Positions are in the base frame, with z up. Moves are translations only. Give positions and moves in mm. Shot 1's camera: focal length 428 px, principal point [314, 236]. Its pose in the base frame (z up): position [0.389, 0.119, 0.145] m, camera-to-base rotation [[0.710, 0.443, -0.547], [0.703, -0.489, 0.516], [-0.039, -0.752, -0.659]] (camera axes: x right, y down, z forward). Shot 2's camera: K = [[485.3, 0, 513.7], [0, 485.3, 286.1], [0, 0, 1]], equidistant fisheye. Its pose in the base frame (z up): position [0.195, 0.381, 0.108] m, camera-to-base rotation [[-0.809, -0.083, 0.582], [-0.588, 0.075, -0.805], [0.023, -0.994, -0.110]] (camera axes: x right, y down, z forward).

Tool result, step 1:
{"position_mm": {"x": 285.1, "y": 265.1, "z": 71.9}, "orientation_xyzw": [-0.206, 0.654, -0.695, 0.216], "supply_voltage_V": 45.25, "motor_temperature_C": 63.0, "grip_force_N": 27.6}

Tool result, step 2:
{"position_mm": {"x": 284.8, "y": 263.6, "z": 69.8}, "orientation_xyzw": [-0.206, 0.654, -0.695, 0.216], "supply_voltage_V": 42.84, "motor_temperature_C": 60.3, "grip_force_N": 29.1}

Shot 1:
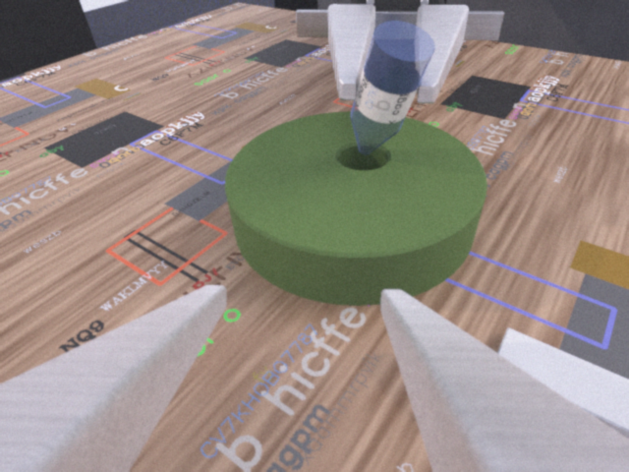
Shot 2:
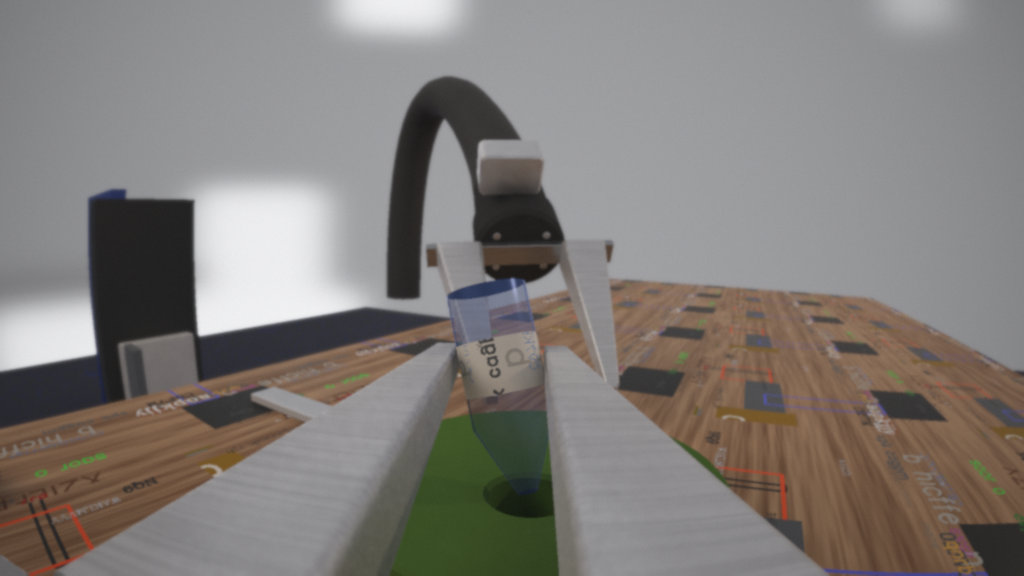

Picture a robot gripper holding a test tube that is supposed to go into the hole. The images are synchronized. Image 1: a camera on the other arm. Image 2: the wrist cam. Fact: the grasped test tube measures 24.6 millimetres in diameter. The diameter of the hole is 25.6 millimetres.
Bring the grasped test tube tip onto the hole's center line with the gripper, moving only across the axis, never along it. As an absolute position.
{"x": 285.5, "y": 261.7, "z": 69.8}

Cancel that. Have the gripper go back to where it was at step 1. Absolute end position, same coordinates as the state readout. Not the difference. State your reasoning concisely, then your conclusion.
Now at {"x": 284.8, "y": 263.6, "z": 69.8}
Move by {"x": 0.3, "y": 1.5, "z": 2.1}
x: 284.8 + 0.3 = 285.1
y: 263.6 + 1.5 = 265.1
z: 69.8 + 2.1 = 71.9
=> {"x": 285.1, "y": 265.1, "z": 71.9}

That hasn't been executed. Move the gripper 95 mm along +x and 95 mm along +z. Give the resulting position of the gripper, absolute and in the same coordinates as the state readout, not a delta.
{"x": 379.8, "y": 263.6, "z": 164.8}
